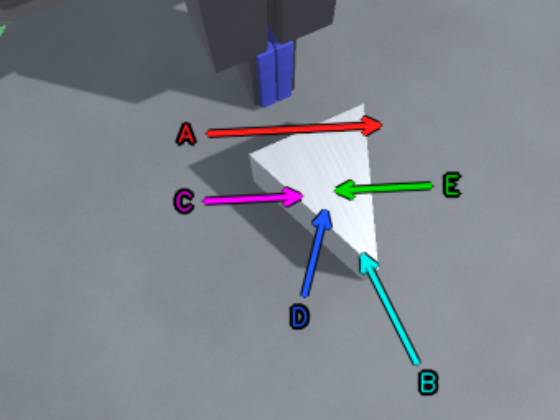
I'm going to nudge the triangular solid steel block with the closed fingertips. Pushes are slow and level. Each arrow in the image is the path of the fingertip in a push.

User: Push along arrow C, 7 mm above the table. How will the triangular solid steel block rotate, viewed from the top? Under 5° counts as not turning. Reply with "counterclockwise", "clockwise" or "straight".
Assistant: clockwise
